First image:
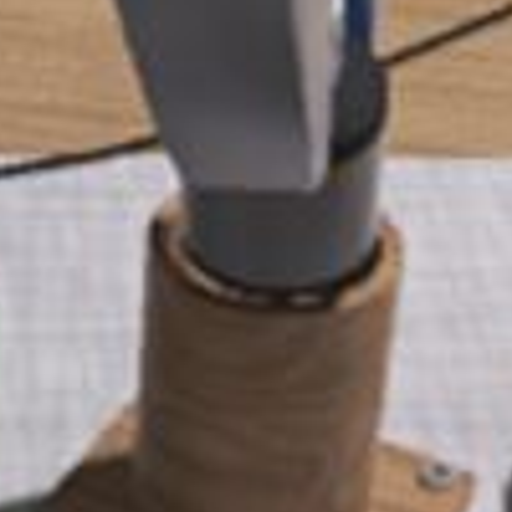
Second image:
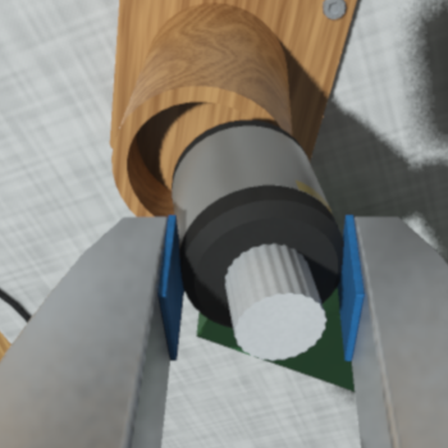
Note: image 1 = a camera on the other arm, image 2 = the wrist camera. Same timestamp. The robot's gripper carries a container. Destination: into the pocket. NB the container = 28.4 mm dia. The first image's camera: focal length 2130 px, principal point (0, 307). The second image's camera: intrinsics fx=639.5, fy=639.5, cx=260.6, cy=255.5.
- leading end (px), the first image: (275, 243)
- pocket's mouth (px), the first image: (275, 240)
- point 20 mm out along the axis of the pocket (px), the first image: (286, 126)
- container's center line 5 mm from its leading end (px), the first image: (277, 218)
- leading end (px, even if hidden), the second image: (240, 178)
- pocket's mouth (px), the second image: (203, 172)
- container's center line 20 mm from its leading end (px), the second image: (255, 235)
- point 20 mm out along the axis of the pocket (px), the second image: (196, 227)
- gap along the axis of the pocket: 4.8 mm
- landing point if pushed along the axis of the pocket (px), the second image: (241, 166)
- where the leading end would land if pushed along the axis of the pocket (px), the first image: (272, 270)

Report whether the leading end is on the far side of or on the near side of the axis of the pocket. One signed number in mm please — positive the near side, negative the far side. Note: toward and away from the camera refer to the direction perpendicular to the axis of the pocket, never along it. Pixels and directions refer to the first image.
8.1

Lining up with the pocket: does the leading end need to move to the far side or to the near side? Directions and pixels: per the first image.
far side

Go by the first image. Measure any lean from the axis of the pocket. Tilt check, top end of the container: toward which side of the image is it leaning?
Left

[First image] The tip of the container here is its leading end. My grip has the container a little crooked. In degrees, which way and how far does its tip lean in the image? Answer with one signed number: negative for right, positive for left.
-2°

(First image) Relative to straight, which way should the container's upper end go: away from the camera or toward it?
Its upper end should go away from the camera.

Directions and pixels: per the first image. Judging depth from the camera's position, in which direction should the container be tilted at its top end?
Away from the camera's position

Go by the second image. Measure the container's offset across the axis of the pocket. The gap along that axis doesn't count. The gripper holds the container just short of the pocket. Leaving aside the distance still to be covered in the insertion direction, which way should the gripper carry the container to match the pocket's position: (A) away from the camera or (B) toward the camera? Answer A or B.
A
